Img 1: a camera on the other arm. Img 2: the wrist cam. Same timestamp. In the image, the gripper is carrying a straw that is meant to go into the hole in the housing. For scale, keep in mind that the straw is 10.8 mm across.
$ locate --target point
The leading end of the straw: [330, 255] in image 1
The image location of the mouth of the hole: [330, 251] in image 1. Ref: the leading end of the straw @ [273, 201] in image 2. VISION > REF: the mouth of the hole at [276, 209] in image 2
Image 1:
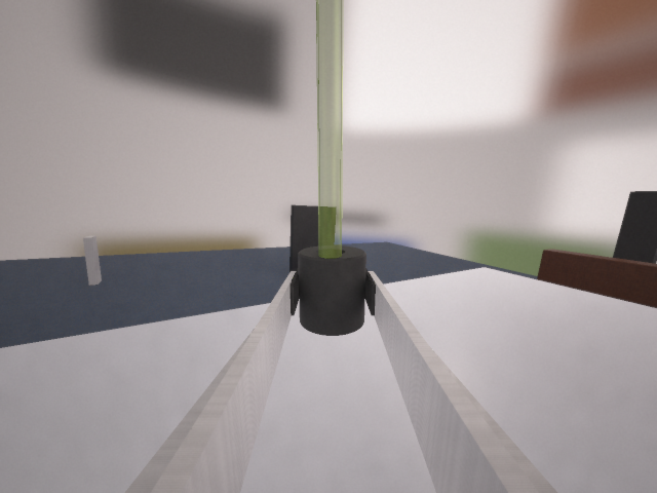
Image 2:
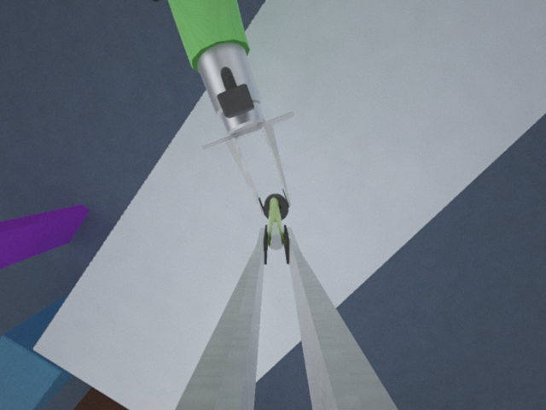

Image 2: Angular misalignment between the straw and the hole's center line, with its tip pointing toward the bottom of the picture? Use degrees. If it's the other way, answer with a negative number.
1

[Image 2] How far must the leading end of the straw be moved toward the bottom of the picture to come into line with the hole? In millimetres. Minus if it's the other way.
10.1

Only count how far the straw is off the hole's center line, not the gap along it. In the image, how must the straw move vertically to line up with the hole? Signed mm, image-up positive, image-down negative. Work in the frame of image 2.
-10.1 mm

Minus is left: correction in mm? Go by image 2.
3.4 mm

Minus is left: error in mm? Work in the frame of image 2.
-3.4 mm
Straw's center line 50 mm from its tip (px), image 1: [330, 143]
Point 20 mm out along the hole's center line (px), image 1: [330, 212]
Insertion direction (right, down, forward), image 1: [0.00, 0.98, 0.18]
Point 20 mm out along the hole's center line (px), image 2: [276, 212]
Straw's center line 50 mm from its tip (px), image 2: [274, 209]
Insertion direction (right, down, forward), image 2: [0.00, -0.19, 0.98]
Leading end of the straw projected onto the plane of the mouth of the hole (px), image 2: [273, 201]
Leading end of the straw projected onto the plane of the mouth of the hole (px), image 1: [330, 256]

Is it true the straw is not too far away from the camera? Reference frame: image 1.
Yes

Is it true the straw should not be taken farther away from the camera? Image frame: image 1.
No
